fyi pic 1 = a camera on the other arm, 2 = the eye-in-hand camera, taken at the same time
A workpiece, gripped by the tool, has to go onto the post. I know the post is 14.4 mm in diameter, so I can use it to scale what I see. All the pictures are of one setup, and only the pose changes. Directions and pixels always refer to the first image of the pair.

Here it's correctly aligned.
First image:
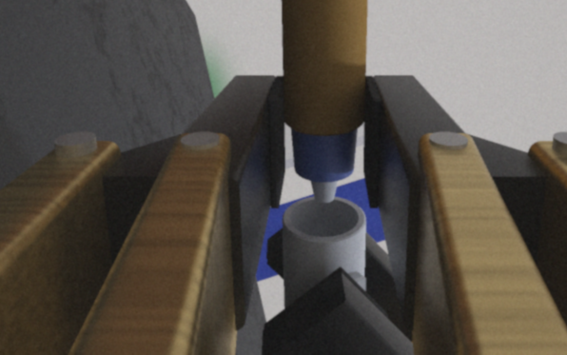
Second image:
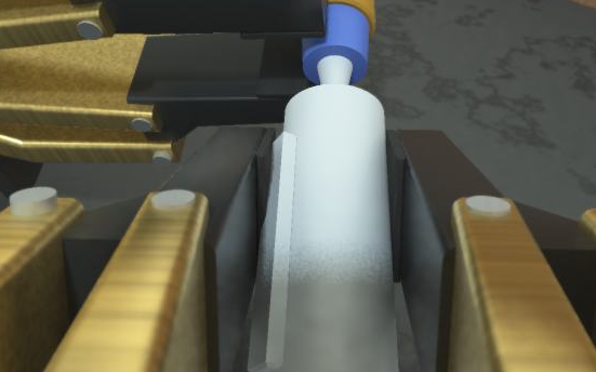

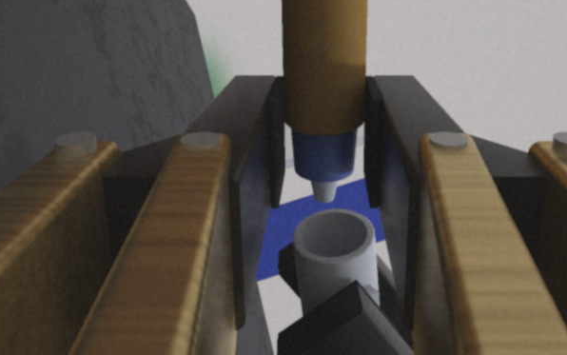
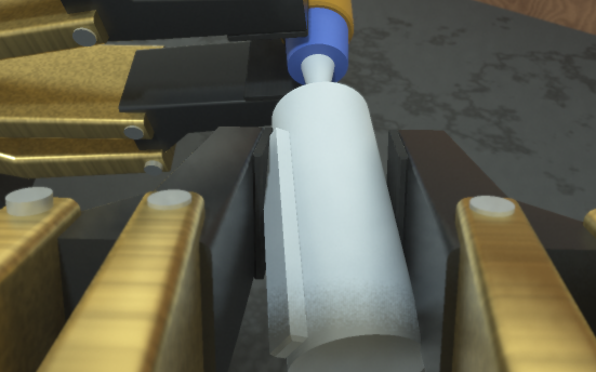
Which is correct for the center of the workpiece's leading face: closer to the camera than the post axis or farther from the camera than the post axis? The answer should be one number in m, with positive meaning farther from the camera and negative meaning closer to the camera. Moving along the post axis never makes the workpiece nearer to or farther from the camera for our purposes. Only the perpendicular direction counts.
0.0003
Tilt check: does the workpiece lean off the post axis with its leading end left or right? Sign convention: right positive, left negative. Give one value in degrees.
-5
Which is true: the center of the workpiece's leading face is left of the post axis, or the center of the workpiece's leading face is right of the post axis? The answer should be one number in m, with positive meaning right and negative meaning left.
0.0021
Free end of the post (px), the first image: (324, 197)
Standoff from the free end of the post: 0.0091 m

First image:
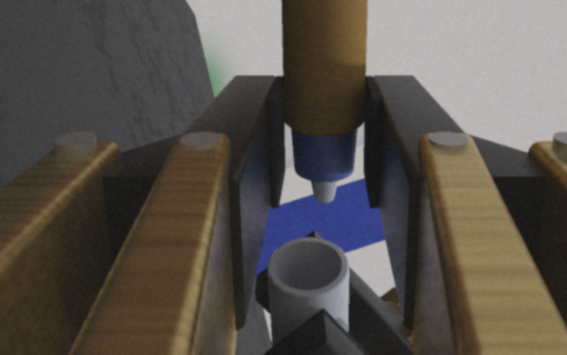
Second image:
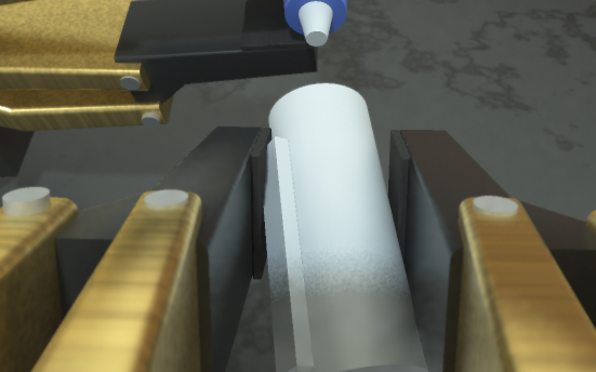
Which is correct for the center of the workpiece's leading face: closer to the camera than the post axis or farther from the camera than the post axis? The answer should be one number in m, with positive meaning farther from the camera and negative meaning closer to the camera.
-0.0004
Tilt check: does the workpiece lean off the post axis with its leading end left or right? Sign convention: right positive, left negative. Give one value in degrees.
0
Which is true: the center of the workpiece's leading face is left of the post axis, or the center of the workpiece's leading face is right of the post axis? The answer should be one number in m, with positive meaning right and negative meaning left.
-0.0036
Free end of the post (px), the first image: (324, 197)
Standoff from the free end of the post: 0.0168 m
